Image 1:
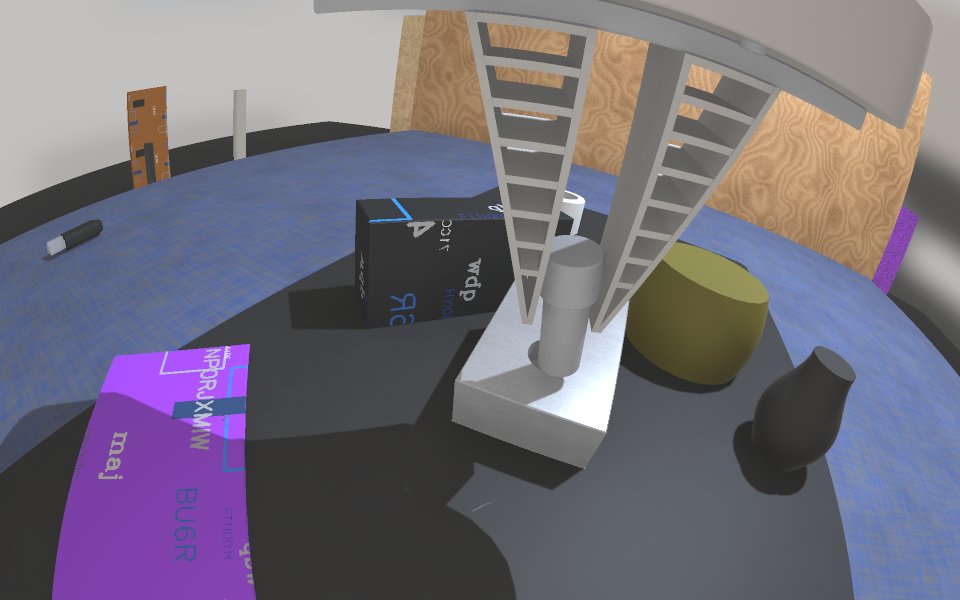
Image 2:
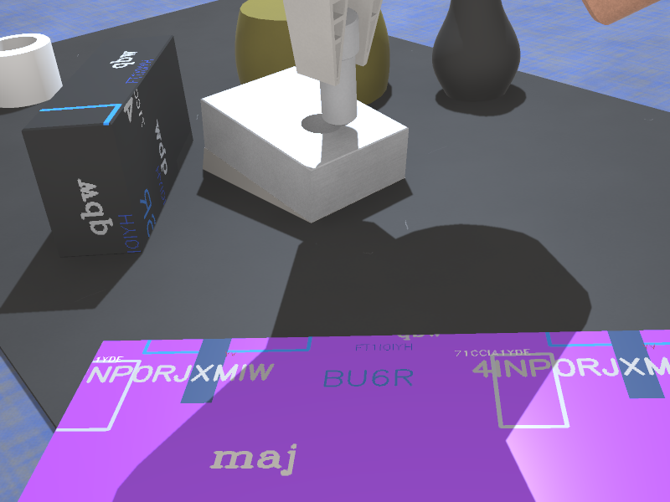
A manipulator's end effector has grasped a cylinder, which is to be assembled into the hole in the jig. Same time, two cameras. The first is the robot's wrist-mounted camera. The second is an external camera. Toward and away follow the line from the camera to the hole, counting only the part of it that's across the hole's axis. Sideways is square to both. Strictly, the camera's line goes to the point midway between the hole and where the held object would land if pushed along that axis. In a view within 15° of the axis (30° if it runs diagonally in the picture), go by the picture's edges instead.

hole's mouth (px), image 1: (550, 355)
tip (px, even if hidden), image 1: (558, 365)
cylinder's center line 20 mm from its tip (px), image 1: (565, 318)
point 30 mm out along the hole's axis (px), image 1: (571, 285)
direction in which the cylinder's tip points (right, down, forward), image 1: [0.04, 0.78, 0.63]
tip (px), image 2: (339, 118)
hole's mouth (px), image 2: (321, 123)
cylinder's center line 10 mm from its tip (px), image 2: (338, 96)
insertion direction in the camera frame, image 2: [-0.02, 0.79, 0.61]
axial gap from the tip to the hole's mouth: 3.6 mm
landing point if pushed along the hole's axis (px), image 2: (339, 127)
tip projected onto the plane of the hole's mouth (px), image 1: (555, 372)
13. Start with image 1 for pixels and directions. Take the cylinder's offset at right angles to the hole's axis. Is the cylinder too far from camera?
No
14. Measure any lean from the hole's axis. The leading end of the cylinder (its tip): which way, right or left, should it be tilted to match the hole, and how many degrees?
Left, 7°
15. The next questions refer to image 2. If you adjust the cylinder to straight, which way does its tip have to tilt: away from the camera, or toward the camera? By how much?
Toward the camera, 6 degrees
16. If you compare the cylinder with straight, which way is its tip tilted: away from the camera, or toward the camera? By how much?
Away from the camera, 6 degrees
